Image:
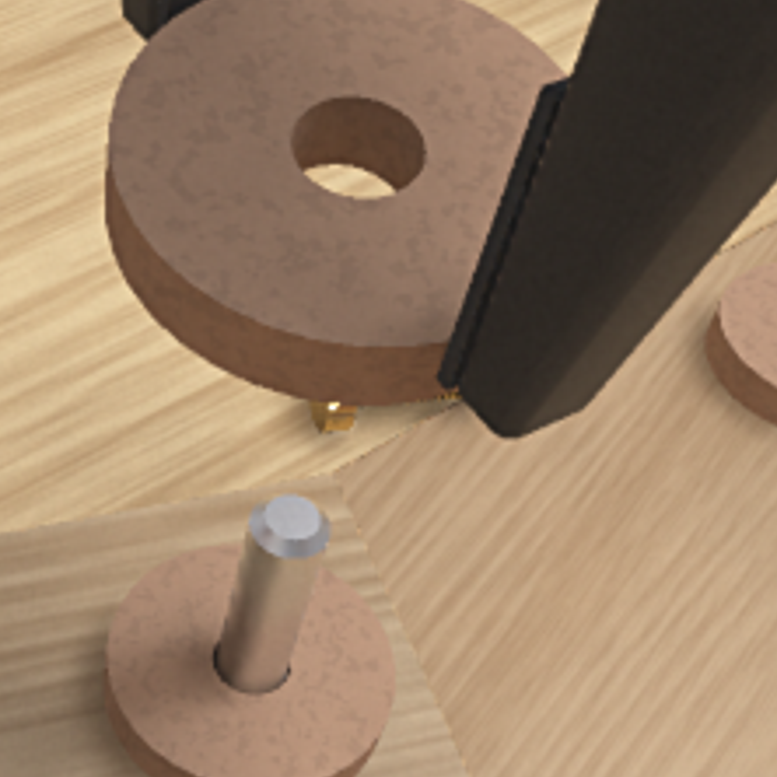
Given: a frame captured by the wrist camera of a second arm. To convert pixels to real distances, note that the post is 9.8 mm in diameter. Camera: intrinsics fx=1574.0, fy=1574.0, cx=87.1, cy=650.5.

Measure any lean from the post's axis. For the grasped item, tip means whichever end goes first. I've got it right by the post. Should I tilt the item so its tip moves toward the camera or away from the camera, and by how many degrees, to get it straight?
Tip toward the camera, 6°
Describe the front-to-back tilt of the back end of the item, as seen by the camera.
Leaning toward the camera
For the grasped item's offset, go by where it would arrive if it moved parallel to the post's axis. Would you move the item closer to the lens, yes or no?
No
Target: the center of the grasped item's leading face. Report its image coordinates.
(341, 213)
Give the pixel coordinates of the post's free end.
(292, 517)
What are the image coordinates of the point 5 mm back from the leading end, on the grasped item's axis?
(352, 169)
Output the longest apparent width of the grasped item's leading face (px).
476 px
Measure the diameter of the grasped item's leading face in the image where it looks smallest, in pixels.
357 px
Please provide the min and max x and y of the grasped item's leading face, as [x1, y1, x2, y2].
[106, 44, 577, 406]
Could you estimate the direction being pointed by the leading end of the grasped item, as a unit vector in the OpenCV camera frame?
[-0.04, 0.45, 0.89]
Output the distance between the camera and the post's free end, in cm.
18.6 cm
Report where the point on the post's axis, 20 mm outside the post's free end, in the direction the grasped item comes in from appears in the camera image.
(325, 402)
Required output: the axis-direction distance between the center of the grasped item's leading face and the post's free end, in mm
57.1 mm
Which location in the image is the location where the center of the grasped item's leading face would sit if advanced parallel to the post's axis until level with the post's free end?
(239, 606)
